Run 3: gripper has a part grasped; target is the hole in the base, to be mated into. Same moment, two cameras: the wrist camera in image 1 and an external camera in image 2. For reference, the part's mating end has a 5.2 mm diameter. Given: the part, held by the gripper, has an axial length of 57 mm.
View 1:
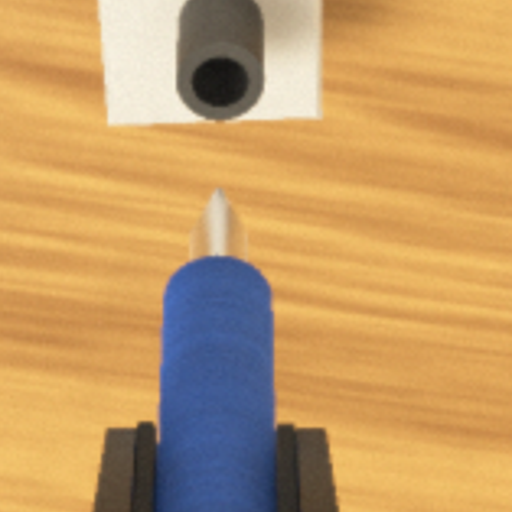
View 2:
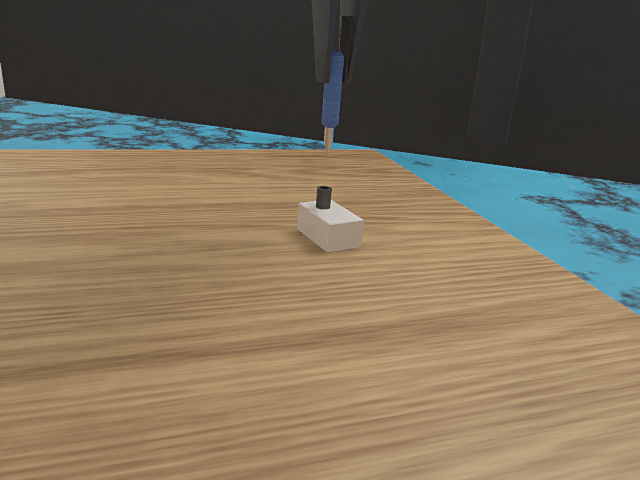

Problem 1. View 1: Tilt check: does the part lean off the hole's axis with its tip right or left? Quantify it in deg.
0°

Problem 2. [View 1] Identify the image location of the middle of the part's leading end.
(219, 191)

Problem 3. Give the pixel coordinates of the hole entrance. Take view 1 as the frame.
(220, 82)

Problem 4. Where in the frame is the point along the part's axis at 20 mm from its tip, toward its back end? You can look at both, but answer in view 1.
(217, 314)

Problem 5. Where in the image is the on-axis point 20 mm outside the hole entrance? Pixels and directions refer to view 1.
(219, 188)

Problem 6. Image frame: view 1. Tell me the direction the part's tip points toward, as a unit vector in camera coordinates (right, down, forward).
[0.03, -0.63, 0.77]

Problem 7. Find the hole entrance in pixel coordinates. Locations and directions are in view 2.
(324, 187)

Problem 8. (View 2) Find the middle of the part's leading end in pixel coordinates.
(327, 154)

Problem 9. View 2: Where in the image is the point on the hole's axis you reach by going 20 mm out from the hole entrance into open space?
(327, 155)

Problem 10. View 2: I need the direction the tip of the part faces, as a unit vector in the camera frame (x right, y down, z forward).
[-0.08, 0.92, 0.38]

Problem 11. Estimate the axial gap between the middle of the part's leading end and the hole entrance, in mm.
20.4

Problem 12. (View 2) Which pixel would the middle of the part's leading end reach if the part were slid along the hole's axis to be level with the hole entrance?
(324, 187)

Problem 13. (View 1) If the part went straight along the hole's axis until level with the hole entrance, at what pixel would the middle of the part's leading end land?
(219, 82)
